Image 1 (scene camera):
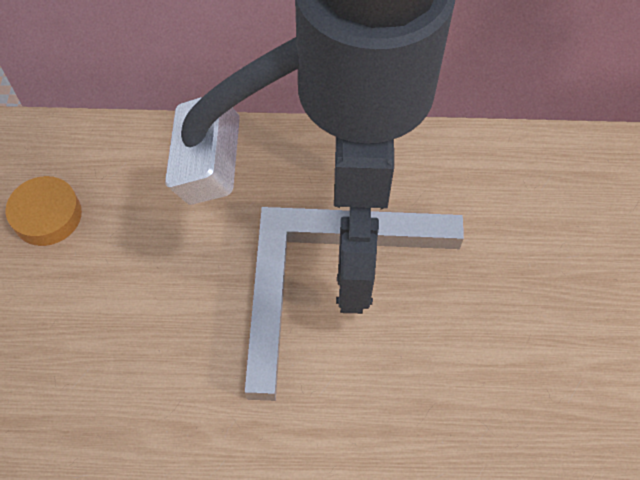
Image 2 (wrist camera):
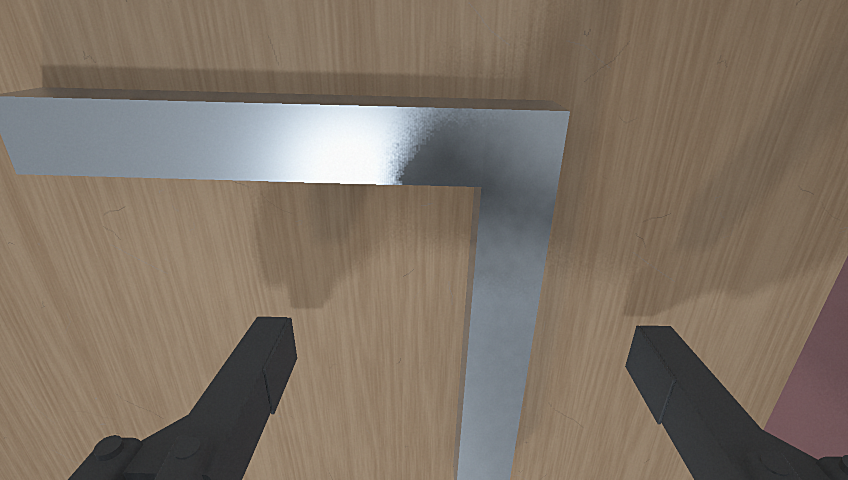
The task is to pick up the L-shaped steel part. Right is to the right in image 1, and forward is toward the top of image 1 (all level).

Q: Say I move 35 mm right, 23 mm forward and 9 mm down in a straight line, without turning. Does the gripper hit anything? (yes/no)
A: no
